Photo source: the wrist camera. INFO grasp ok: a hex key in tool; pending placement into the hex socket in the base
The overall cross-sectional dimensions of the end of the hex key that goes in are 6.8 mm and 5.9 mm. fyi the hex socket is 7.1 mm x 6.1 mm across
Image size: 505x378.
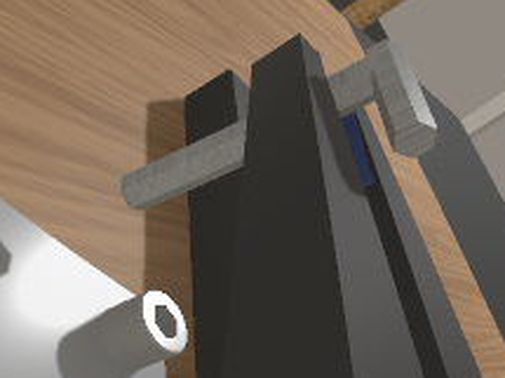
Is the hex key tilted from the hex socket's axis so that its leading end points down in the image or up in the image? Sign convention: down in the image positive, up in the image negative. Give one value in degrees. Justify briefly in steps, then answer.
Leading end at (129, 194)
50 mm back along its center line: (404, 61)
If it were straight, that would be at (387, 36)
The difference has a component of 28.1 px down in the image
At about 6.56 px/mm, that's 28.1 / 6.56 = 4.3 mm
Its rear end leans asin(4.3 / 50) = 5° that way, so its leading end points up in the image
Answer: -5

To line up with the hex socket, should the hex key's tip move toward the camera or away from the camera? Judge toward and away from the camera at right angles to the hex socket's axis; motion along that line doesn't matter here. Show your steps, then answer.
Leading end at (129, 194), hex socket at (165, 320)
Gap along the axis ≈ 4.8 mm
Pushed straight in, it lands at (108, 206)
Its miss has a component of 4.4 px away from the camera
Scale that way ≈ 3.08 px/mm
Offset = 4.4 / 3.08 = 1.4 mm
Answer: toward

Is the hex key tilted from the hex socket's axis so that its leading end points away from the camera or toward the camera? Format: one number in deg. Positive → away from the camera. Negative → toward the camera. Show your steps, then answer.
If it were straight, the hex key would be seen about 61° from end-on
It's seen about 65° from end-on
Its rear end leans 65 - 61 = 4° away from the camera, so its leading end points toward the camera
Answer: -4

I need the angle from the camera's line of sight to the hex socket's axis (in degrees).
59 degrees

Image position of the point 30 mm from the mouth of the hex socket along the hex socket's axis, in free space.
(320, 244)
